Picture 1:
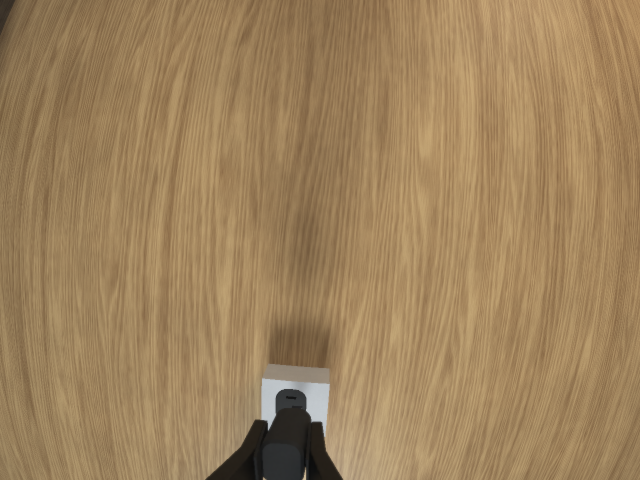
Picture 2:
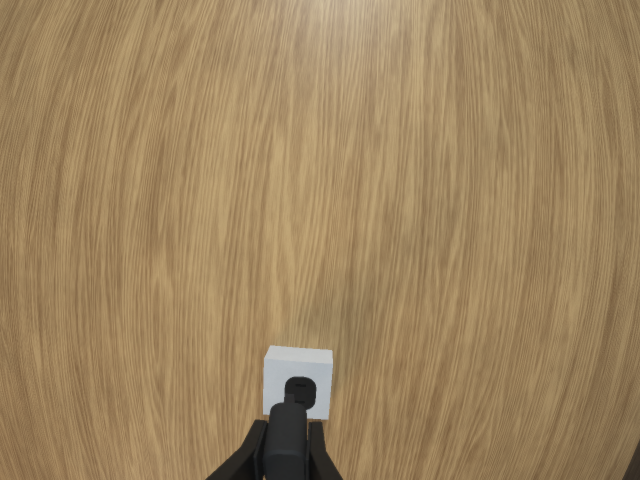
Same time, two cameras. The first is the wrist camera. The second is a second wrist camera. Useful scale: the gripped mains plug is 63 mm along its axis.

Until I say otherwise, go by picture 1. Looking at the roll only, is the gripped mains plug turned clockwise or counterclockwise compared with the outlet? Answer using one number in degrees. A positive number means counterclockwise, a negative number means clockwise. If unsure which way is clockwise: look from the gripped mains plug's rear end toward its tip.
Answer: 4
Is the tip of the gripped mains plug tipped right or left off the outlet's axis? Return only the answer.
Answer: right
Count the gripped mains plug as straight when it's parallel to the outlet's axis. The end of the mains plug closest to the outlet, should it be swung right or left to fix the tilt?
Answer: It should be swung left.
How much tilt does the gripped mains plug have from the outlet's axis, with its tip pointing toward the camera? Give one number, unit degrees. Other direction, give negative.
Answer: -6
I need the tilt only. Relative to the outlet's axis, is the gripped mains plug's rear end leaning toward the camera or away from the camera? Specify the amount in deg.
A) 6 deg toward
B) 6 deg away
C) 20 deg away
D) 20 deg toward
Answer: A
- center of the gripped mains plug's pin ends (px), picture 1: x=297, y=415
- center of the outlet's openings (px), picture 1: x=290, y=405
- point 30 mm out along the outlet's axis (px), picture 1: x=286, y=428
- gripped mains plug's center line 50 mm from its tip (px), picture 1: x=285, y=452
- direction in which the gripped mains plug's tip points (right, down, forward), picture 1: [0.06, 0.10, 0.99]
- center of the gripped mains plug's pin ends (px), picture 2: x=290, y=402
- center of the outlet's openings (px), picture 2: x=300, y=393
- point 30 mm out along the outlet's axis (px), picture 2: x=296, y=415
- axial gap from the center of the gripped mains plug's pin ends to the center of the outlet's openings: 13.4 mm
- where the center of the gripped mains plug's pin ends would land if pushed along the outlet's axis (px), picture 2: x=291, y=393
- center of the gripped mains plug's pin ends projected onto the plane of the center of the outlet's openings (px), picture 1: x=299, y=406
